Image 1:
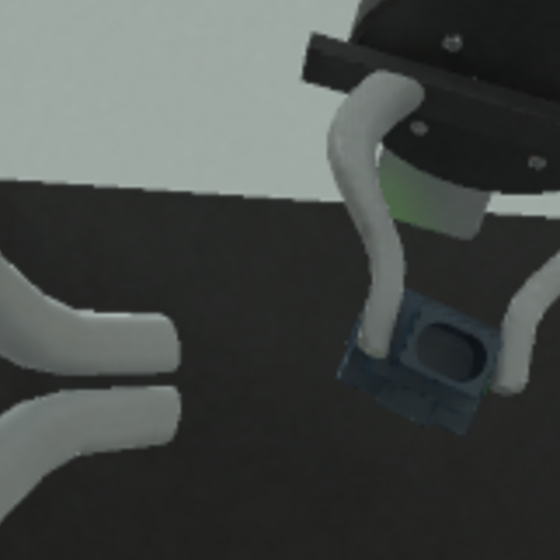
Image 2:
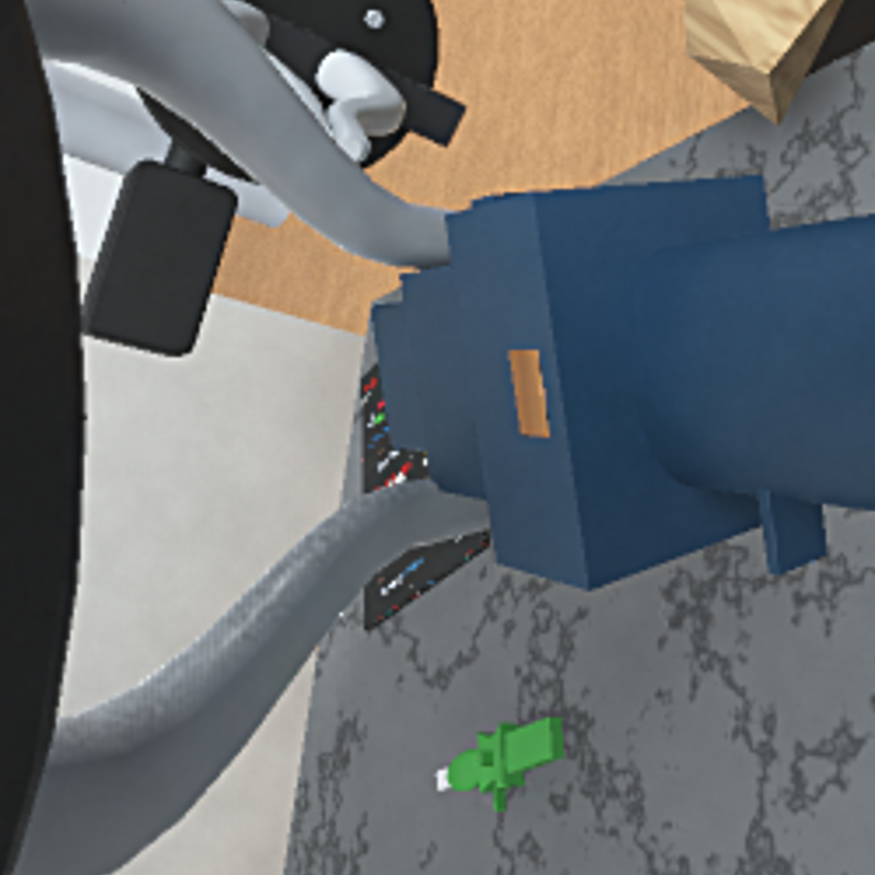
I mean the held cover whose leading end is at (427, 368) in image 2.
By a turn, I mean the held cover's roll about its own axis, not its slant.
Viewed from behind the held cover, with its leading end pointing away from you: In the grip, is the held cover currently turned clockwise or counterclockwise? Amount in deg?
Counterclockwise, 9°

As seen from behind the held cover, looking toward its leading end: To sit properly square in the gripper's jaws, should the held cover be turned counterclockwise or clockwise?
Clockwise

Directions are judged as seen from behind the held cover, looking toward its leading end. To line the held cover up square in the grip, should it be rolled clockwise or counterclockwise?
Clockwise

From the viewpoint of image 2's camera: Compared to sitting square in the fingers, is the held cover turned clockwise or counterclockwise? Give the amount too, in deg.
Counterclockwise, 9°

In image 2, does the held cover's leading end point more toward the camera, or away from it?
Away
